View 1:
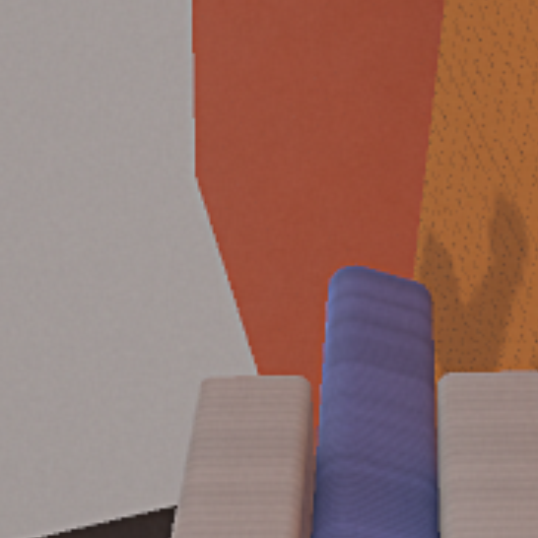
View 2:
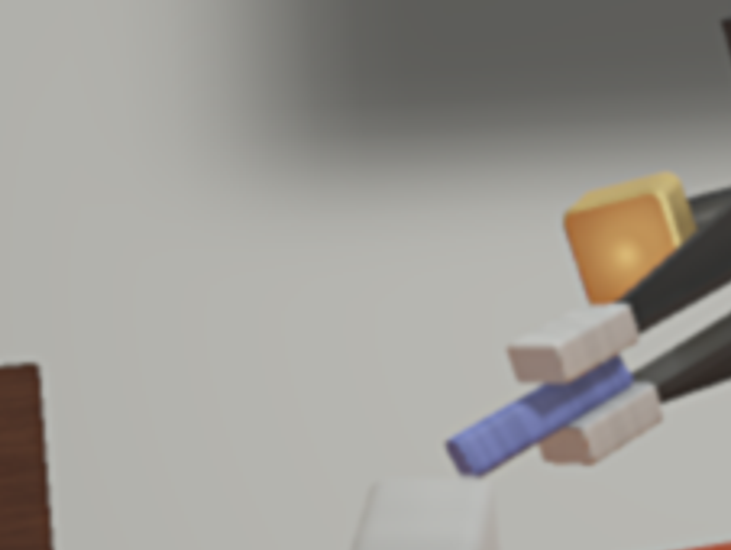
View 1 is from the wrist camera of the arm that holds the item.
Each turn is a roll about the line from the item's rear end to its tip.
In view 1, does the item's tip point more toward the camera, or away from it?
Away

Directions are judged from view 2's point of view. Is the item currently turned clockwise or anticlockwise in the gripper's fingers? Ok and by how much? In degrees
Anticlockwise, 19.5 degrees
